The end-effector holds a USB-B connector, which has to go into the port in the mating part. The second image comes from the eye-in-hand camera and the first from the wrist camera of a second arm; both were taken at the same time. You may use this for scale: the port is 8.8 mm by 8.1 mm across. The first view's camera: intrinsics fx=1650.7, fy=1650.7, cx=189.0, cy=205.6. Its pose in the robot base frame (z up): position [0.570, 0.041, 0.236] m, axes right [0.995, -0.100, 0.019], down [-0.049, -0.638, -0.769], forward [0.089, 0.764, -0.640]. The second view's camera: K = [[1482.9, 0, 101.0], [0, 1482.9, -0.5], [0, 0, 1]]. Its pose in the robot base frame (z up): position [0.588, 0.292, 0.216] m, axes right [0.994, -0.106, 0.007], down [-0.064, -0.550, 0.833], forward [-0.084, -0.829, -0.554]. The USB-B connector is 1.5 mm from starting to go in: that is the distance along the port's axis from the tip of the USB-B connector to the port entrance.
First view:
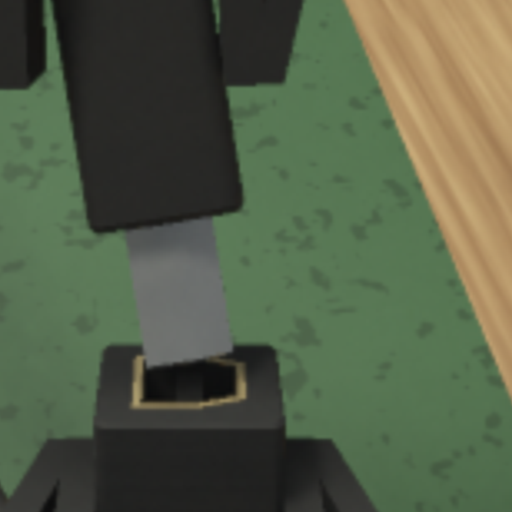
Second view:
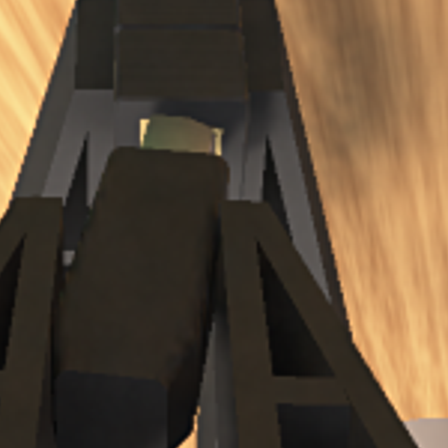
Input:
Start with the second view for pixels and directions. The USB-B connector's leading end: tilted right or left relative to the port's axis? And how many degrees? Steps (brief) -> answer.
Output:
Leading end at (181, 147)
30 mm back along its center line: (144, 292)
If it were straight, that would be at (191, 349)
The difference has a component of 43.7 px left
At about 10.28 px/mm, that's 43.7 / 10.28 = 4.3 mm
Its back end leans asin(4.3 / 30) = 8° that way, so its leading end points right
Answer: 8 deg right

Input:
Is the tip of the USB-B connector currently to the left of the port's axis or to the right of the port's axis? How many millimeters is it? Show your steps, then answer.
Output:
Leading end at (181, 147), port at (180, 152)
Gap along the axis ≈ 1.5 mm
Pushed straight in, it lands at (181, 138)
Its miss has a component of 1.9 px right
Scale that way ≈ 8.63 px/mm
Offset = 1.9 / 8.63 = 0.2 mm
Answer: 0.2 mm right

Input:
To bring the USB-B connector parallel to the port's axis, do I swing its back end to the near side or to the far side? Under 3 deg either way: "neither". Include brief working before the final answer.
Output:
Leading end at (181, 147)
30 mm back along its center line: (144, 292)
If it were straight, that would be at (191, 349)
The difference has a component of 50.1 px to the near side
At about 7.05 px/mm, that's 50.1 / 7.05 = 7.1 mm
Its back end leans asin(7.1 / 30) = 14° that way, so its leading end points to the far side
Answer: far side

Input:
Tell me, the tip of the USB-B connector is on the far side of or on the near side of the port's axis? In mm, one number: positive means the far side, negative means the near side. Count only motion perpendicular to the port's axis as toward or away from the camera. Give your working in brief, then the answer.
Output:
The second view: leading end at (181, 147), port at (180, 152)
The first view: leading end at (190, 354), port at (189, 380)
Let g be the gap along the axis, d the offset away from the second view's camera, and s the offset to the right in the second view
s ≈ 0.2 mm
In the second view it looks -0.6 mm out along the axis: 0.66 g + 0.75 d = -0.6
In the first view it looks 2.3 mm out along the axis: 0.91 g - 0.42 d + 0.03 s = 2.3
Solving: g = 1.5 mm, d = -2.1 mm
Answer: -2.1

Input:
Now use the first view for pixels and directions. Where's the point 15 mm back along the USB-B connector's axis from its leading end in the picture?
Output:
(162, 181)

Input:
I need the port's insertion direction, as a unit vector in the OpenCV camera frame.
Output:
[0.00, 0.95, 0.33]

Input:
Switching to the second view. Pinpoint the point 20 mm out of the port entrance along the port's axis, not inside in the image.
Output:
(185, 279)

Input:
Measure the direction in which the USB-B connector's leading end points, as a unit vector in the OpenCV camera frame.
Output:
[0.17, -0.37, 0.91]

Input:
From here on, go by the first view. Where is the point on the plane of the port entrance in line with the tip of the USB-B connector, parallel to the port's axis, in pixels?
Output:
(190, 370)
